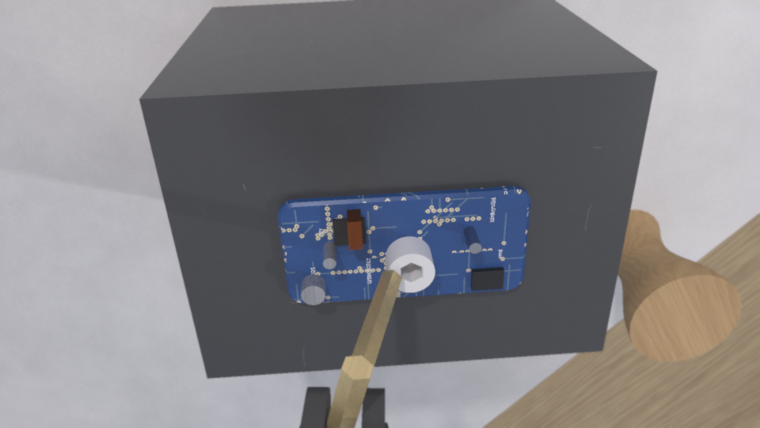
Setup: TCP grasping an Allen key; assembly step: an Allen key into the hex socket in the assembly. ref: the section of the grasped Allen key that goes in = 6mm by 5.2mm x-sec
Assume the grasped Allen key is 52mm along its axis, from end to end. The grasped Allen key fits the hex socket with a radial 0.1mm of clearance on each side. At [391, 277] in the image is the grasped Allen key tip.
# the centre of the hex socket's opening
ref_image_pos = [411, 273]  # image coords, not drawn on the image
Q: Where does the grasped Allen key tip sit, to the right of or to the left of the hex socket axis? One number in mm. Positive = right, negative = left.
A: -5.3
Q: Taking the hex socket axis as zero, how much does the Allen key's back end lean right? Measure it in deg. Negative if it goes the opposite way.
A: -15.8
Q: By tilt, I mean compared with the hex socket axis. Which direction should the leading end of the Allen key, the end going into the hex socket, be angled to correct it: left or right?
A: left
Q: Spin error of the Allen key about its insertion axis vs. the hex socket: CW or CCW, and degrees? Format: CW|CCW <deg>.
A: CW 14.9
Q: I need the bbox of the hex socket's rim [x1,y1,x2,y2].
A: [400, 264, 422, 282]
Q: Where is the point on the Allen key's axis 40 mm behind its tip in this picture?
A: [352, 393]
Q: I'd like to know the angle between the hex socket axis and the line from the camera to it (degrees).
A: 36.4 degrees
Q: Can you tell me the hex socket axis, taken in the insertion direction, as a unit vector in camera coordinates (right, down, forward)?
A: [-0.06, -0.50, 0.86]
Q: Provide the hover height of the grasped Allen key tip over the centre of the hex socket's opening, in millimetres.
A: 0.8 mm
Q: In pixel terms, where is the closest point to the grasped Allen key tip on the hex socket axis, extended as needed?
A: [411, 275]
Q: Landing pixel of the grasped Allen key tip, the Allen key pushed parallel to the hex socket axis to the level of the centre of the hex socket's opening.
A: [391, 276]
